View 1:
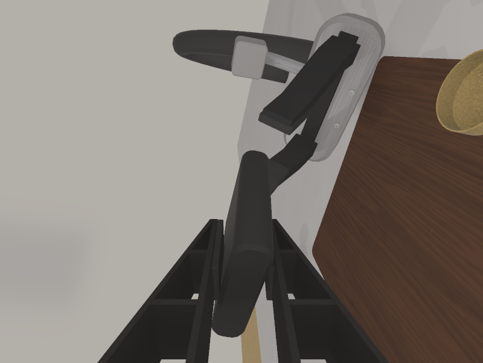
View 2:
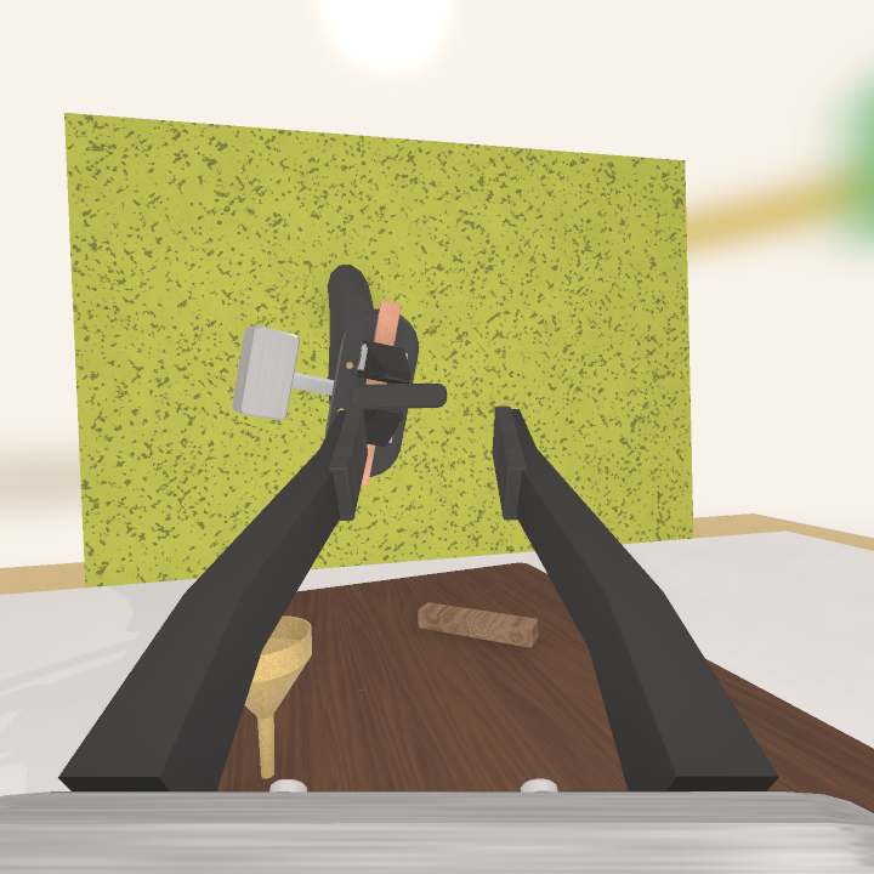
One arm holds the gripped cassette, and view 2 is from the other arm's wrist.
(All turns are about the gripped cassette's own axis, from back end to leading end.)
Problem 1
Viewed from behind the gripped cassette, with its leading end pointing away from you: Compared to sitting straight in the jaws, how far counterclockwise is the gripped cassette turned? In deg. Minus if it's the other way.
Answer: -12
